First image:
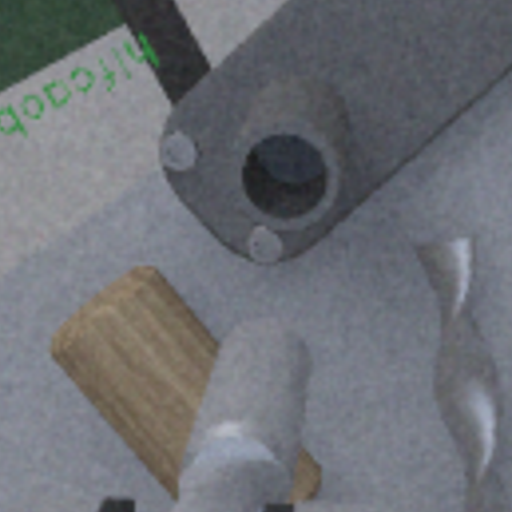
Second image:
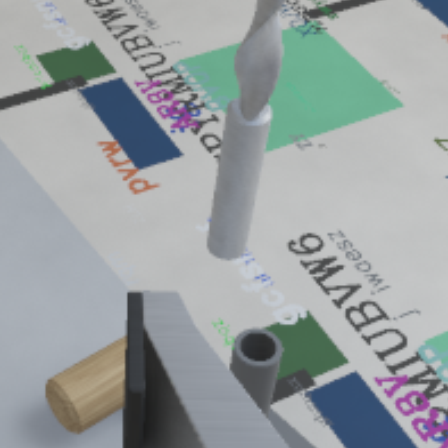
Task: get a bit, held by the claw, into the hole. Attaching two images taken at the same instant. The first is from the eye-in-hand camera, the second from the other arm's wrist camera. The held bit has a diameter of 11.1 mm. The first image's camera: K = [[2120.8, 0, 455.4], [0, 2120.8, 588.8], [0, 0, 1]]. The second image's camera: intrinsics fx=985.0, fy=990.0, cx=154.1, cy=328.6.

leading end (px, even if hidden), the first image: [265, 361]
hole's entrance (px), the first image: [284, 176]
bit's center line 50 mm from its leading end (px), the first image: [235, 484]
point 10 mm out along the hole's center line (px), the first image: [281, 190]
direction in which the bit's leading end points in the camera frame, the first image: [-0.03, -0.34, 0.94]
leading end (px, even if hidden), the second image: [225, 248]
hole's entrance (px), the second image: [258, 346]
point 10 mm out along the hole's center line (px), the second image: [262, 326]
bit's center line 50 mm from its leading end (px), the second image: [250, 103]
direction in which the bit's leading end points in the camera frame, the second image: [-0.06, 0.63, 0.78]
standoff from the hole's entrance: 43.2 mm
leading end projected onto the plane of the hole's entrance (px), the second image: [212, 344]
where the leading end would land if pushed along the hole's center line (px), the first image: [283, 280]
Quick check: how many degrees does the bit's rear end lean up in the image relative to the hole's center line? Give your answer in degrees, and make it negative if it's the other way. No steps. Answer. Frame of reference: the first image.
1
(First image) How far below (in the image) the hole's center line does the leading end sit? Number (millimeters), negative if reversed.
14.2
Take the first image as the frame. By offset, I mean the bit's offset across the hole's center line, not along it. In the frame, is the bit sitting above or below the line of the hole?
Below
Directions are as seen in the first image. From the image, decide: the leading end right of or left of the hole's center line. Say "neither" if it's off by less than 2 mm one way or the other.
neither
